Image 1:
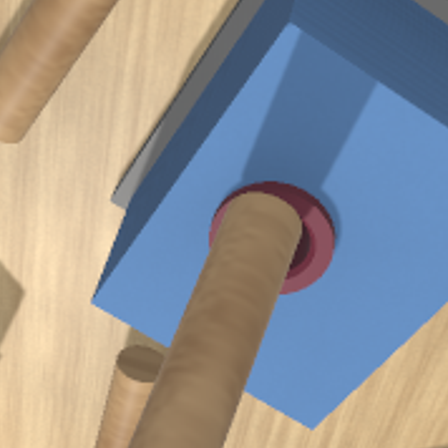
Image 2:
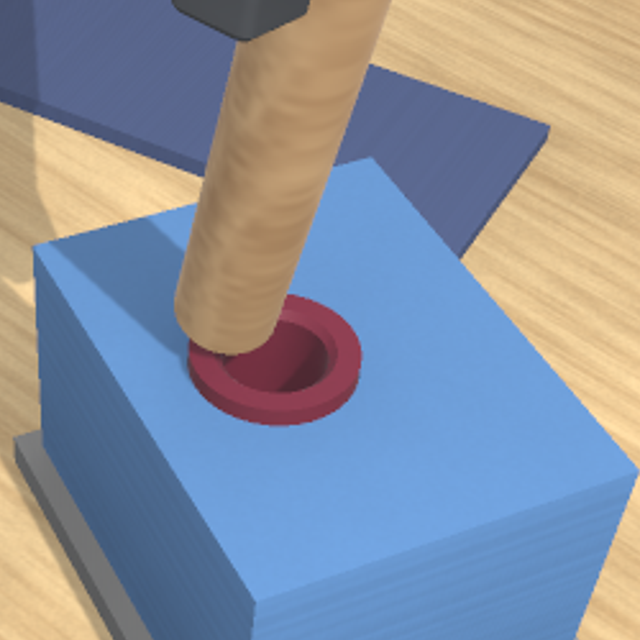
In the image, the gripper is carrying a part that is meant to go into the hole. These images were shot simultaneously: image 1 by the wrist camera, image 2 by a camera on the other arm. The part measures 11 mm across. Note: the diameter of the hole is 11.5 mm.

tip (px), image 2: (225, 308)
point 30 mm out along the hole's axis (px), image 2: (303, 92)
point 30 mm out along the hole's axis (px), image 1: (242, 378)

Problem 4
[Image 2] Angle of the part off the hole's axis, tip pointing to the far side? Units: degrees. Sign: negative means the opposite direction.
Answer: 15

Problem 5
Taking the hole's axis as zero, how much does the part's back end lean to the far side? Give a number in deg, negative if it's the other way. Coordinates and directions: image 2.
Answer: -15

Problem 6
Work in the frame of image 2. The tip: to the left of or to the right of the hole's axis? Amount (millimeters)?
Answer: left, 5.6 mm

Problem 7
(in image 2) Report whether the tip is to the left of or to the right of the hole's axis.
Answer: left

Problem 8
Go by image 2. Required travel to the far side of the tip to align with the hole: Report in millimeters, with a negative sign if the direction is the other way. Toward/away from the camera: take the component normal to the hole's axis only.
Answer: -2.1

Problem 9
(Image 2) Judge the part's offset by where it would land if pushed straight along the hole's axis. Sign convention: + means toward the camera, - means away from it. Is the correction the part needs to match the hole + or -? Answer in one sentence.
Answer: The correction is +.
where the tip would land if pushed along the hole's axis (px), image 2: (224, 331)
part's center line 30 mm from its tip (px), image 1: (197, 390)
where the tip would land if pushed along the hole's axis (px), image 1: (266, 209)
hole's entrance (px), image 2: (275, 349)
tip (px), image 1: (264, 221)
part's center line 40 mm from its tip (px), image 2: (311, 22)
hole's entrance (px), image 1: (270, 244)
